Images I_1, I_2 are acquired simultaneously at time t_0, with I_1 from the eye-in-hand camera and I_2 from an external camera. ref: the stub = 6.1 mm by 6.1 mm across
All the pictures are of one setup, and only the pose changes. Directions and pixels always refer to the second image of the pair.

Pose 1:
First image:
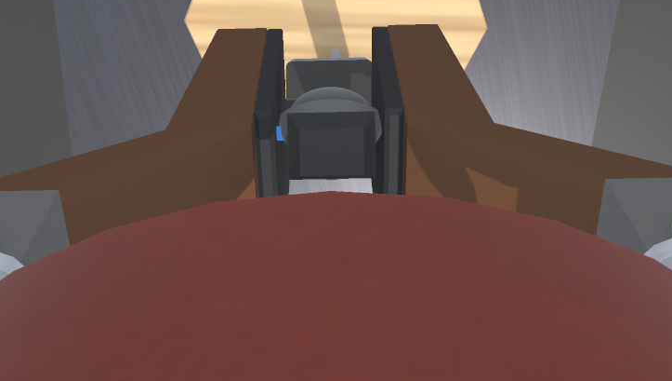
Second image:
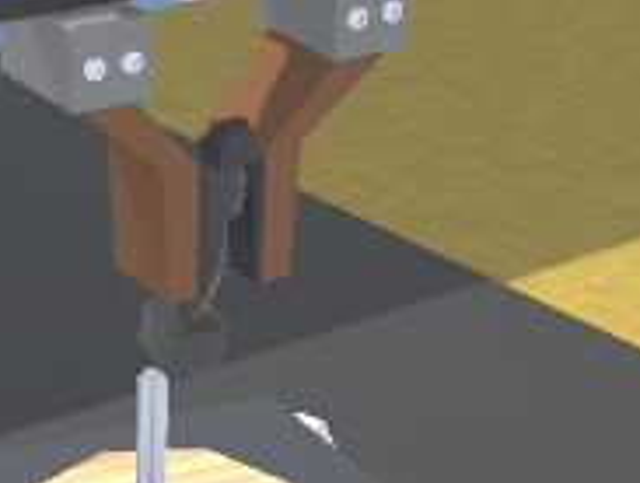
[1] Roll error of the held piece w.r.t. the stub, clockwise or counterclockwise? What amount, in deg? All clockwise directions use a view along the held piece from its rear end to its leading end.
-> Counterclockwise, 2.9°
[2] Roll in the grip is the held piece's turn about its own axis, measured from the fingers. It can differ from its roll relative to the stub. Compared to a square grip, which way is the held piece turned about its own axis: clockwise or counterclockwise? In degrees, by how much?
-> 0.0°
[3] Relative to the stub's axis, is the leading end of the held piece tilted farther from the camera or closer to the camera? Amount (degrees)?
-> Farther, 15.5°
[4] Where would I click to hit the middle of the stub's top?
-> (153, 370)
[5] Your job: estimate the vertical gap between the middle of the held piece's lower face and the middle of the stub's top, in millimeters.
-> 7 mm

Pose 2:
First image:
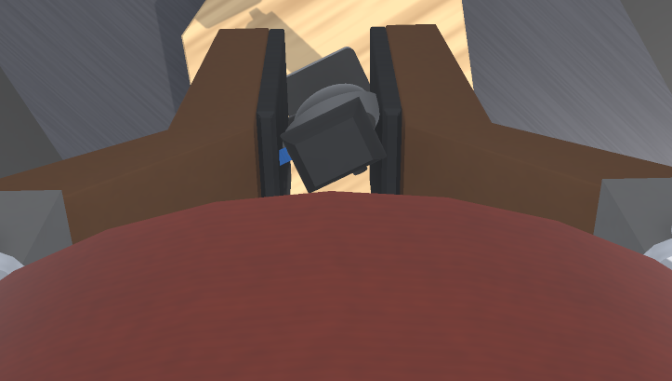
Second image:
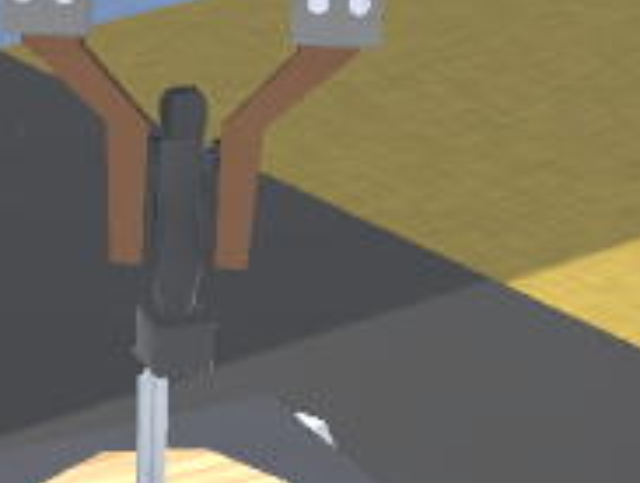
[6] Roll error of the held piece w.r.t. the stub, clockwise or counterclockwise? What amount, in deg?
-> Clockwise, 5.8°
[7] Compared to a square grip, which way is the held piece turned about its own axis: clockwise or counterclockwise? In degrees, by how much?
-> Counterclockwise, 24.6°
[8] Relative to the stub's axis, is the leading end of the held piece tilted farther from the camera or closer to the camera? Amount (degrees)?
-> 0.0°
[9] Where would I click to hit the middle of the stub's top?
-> (153, 370)
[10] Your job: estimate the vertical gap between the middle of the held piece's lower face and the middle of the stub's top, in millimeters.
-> 4 mm

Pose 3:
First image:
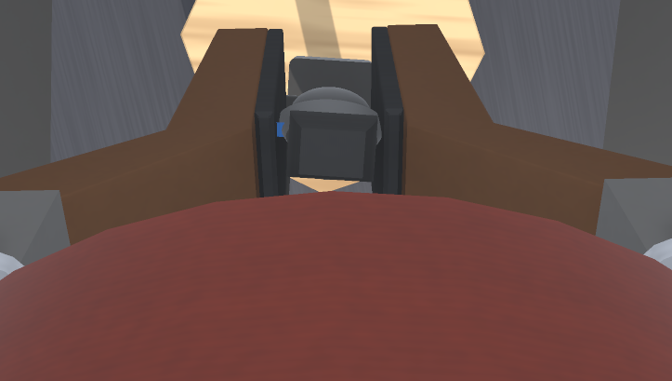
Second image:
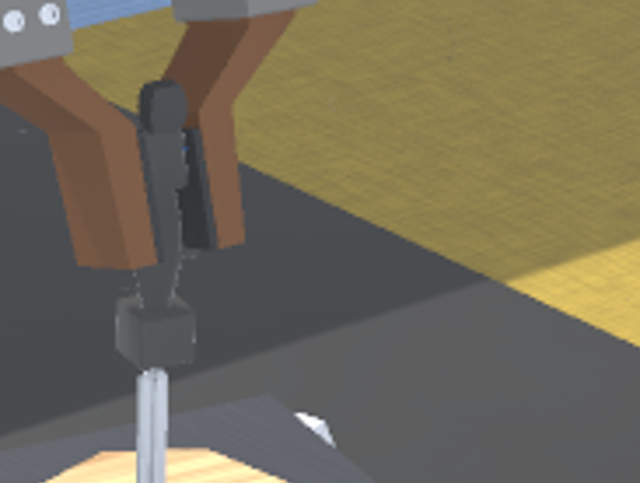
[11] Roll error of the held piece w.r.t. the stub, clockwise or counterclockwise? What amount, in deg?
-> 0.0°
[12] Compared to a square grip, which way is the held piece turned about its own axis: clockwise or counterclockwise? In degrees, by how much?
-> Clockwise, 4.8°
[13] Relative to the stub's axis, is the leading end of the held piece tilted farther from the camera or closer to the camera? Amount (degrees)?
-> 0.0°
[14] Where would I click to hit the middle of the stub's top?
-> (153, 370)
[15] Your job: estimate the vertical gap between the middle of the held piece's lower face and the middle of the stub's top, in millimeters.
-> 4 mm
